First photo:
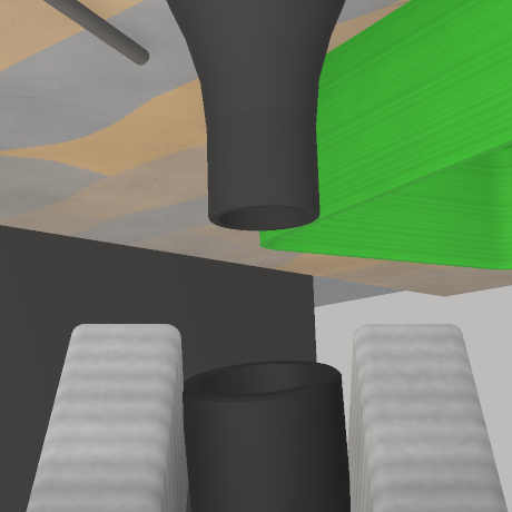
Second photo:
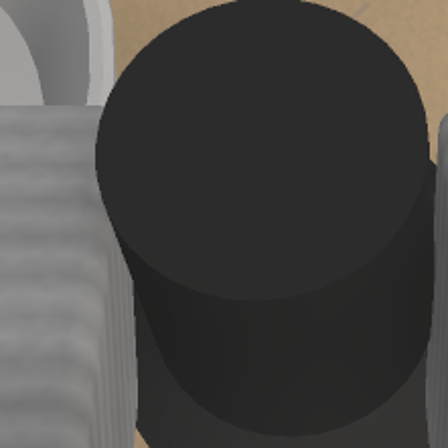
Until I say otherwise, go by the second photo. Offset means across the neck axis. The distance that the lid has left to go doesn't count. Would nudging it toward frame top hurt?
No
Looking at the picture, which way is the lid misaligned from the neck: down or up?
Down
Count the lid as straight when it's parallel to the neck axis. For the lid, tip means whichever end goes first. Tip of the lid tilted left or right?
Right
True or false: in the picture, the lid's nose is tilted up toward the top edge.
False
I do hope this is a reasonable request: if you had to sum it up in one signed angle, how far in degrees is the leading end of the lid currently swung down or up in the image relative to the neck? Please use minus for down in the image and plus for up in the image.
-18°
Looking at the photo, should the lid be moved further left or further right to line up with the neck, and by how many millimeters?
Further left, 1 mm
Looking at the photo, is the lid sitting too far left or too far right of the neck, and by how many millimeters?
Too far right, 1 mm
